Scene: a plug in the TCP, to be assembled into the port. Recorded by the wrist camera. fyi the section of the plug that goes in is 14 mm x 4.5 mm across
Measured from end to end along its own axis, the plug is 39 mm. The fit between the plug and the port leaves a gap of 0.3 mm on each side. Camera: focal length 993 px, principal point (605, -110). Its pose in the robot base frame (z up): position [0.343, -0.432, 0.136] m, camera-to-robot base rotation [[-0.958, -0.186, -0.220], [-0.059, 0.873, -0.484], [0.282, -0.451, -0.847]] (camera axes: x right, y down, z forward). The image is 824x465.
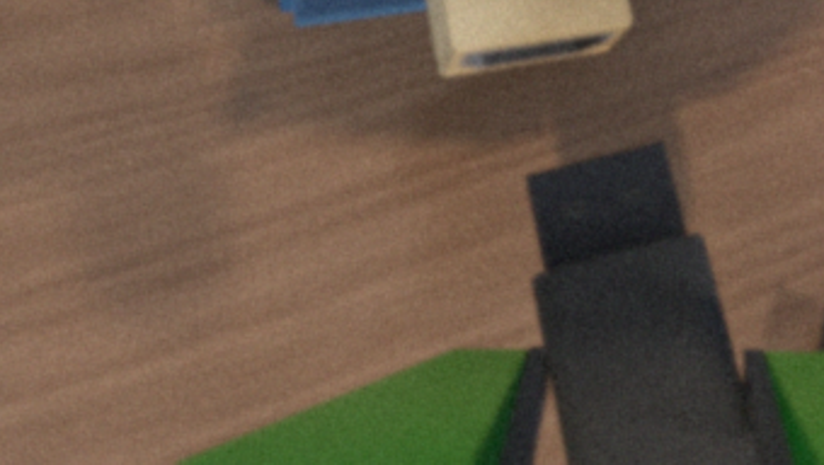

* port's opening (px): (536, 51)
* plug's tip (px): (595, 159)
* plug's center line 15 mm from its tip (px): (631, 319)
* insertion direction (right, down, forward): [-0.24, -0.89, 0.39]
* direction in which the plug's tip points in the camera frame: [-0.23, -0.90, 0.36]
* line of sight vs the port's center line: 75°
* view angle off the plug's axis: 83°
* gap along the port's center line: 11.4 mm
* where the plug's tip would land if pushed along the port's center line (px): (569, 51)
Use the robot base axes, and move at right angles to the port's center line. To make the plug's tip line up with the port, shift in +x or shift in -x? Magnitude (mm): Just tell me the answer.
3.9 mm +x
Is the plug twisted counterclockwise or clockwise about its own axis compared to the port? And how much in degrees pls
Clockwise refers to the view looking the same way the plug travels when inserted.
19° counterclockwise
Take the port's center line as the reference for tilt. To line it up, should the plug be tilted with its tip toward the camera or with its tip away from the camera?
Tilt it 2° with its tip away from the camera.
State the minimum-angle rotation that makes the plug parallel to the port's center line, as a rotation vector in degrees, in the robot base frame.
[2, 1, 0]
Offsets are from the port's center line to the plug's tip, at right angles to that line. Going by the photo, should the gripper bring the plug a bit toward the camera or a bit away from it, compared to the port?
A bit toward the camera, 3.1 mm.
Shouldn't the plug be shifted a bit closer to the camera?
Yes
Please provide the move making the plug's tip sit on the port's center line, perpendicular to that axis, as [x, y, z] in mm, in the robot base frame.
[3.9, 1.3, 2.0]
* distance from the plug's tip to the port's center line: 4.6 mm
